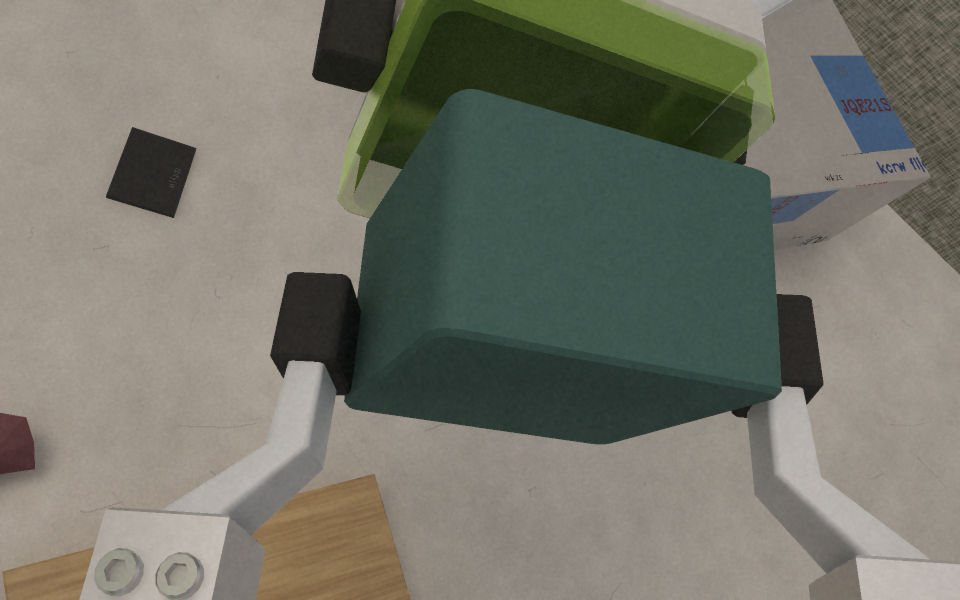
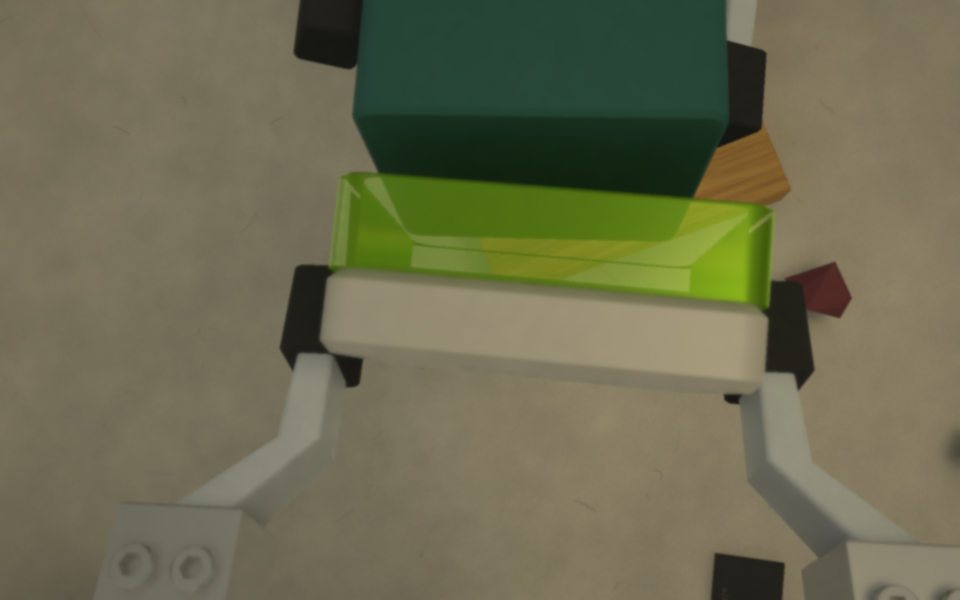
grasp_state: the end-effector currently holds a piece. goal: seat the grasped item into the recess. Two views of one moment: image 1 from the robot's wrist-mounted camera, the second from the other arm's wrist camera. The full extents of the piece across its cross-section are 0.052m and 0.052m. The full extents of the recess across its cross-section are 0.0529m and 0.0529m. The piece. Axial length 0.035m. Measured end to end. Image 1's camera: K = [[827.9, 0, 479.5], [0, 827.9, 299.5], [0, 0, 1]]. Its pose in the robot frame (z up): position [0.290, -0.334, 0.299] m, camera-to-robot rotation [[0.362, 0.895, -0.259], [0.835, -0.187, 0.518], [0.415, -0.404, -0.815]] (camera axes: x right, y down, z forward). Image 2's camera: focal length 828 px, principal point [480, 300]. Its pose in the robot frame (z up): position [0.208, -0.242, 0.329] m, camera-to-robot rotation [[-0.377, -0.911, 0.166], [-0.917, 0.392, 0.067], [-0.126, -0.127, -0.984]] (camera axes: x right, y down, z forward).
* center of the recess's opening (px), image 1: [535, 167]
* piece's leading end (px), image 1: [549, 202]
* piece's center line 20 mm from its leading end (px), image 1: [544, 314]
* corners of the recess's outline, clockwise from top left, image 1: [442, 2], [762, 120], [596, 274], [348, 205]
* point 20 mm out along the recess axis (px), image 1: [530, 266]
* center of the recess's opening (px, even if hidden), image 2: [551, 229]
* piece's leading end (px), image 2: [537, 188]
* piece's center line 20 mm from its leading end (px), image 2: [541, 79]
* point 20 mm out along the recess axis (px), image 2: [562, 111]
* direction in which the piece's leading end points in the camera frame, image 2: [-0.05, 0.97, -0.25]
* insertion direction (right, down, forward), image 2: [-0.10, 0.99, -0.10]
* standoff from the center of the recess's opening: 7 mm
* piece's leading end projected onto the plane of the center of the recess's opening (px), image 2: [533, 228]
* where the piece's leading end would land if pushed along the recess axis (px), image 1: [550, 171]
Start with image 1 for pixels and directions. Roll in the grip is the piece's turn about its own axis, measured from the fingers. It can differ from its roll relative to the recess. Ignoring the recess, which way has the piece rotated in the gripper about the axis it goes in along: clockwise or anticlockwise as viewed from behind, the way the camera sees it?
clockwise
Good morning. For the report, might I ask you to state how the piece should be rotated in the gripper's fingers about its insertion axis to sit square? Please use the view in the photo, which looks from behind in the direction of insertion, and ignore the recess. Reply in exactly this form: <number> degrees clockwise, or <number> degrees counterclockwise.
23.7 degrees counterclockwise
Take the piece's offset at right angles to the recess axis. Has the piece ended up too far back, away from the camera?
Yes
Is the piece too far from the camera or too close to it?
Too far from the camera, by 1 mm.
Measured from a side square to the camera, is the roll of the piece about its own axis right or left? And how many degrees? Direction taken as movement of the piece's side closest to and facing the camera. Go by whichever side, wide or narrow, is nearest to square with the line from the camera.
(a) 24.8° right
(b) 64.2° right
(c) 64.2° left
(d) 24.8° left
a
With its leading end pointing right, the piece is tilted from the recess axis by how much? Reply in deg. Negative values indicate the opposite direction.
+0.3
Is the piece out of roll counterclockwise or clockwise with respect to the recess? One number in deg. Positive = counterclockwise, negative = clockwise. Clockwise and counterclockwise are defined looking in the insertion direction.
-0.2
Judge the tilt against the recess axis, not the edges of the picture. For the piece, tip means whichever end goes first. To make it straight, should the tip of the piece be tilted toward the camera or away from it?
The tip should be tilted 9.3° away from the camera.
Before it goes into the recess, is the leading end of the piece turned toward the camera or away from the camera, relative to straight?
toward
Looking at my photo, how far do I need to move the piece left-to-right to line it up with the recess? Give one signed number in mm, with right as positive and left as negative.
-3 mm
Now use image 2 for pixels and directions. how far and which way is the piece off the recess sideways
3 mm left
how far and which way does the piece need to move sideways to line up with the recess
3 mm right
